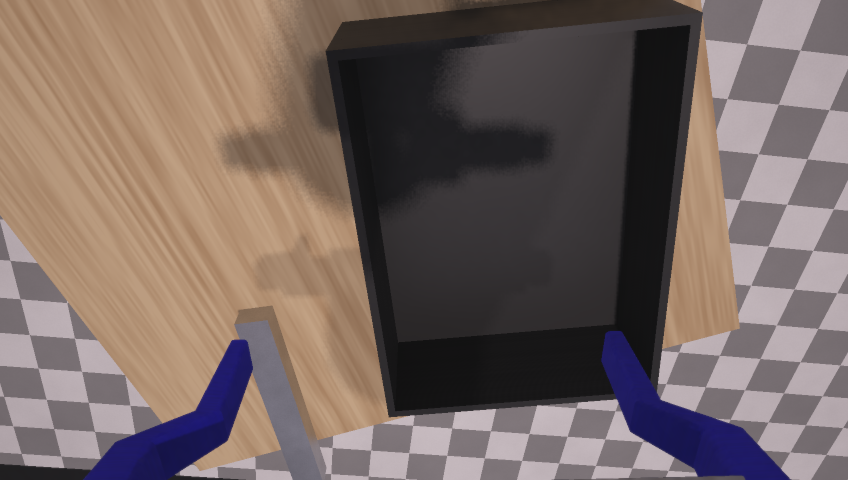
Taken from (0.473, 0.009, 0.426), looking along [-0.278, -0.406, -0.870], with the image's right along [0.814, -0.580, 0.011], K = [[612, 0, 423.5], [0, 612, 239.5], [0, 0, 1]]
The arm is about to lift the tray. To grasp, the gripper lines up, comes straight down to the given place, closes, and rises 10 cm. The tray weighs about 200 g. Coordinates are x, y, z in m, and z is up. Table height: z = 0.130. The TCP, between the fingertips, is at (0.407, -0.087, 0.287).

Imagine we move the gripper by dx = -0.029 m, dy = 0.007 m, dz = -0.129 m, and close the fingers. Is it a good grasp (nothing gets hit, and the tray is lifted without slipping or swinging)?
Yes

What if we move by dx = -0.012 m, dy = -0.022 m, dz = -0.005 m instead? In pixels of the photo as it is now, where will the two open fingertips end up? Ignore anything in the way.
(276, 405) and (599, 397)

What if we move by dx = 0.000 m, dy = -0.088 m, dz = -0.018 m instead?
(424, 470) and (698, 464)
